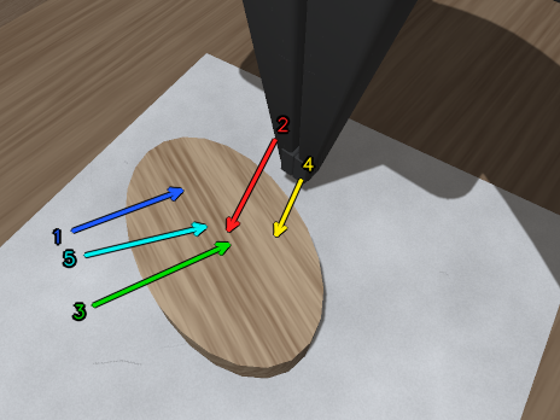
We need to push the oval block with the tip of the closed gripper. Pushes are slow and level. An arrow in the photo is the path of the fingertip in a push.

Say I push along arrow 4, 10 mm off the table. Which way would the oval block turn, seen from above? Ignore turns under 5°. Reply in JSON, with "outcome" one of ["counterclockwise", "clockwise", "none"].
{"outcome": "clockwise"}
